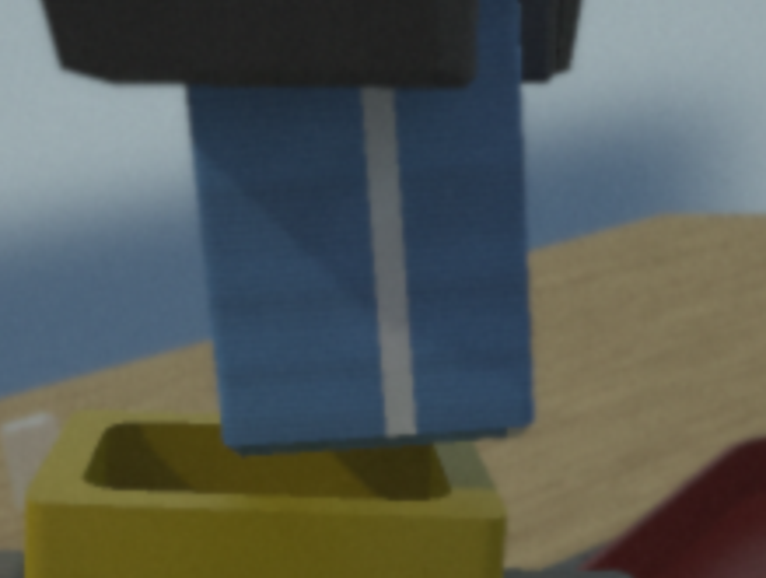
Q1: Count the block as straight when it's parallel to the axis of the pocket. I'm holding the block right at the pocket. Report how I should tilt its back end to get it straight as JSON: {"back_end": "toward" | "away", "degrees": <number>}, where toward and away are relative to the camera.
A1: {"back_end": "away", "degrees": 4.9}
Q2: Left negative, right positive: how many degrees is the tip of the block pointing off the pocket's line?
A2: 7.2°
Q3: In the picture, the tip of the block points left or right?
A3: right
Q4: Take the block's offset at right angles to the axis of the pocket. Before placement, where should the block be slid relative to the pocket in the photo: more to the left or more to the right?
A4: It should be slid more to the left.
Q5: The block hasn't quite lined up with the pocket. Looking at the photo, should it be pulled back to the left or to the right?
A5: It should be pulled back to the left.
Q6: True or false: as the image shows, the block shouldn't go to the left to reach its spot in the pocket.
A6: False
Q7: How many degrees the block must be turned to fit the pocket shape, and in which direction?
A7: 3.1° counterclockwise
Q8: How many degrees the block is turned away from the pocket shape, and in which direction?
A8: 3.1° clockwise
